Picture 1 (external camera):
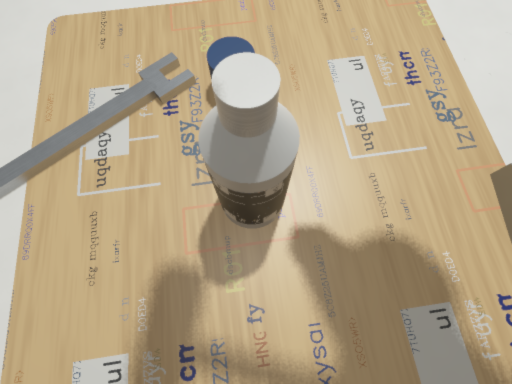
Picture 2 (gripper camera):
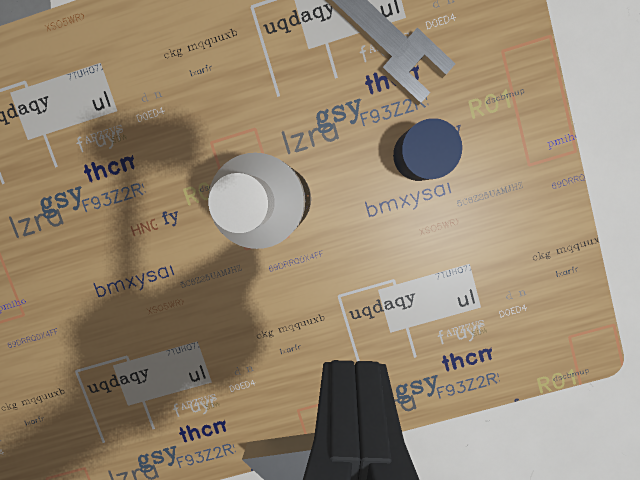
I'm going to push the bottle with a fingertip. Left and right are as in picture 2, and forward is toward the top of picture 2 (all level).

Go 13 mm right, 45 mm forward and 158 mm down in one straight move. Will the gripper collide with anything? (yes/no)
no
